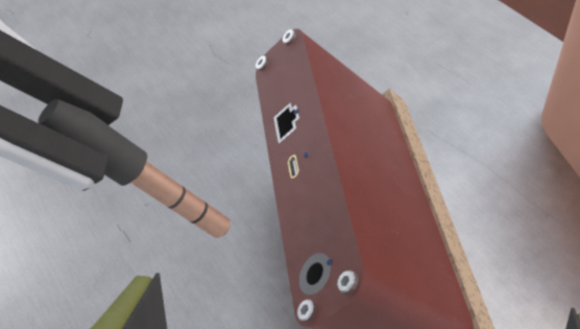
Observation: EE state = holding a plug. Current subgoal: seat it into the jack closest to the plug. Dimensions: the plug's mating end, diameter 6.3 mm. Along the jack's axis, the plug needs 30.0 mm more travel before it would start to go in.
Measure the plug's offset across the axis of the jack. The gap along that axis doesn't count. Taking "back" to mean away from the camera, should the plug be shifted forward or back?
forward
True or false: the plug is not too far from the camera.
False
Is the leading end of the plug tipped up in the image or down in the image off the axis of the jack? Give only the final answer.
down
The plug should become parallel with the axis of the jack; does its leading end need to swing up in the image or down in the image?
up
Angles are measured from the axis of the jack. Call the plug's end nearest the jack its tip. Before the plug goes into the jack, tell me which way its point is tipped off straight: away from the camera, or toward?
Away
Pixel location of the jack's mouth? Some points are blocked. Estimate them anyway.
(314, 273)
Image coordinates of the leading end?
(223, 229)
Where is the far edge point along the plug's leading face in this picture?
(219, 227)
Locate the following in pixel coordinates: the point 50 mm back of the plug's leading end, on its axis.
(57, 117)
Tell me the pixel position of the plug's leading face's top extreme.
(228, 222)
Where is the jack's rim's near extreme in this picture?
(321, 276)
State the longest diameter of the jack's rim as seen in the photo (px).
24 px
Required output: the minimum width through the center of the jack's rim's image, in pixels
15 px
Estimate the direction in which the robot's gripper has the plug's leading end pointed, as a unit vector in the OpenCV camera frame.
[0.55, 0.50, 0.67]
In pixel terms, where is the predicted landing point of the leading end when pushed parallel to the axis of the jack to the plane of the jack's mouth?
(304, 265)
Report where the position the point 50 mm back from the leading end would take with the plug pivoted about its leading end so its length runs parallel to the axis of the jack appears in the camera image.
(36, 144)
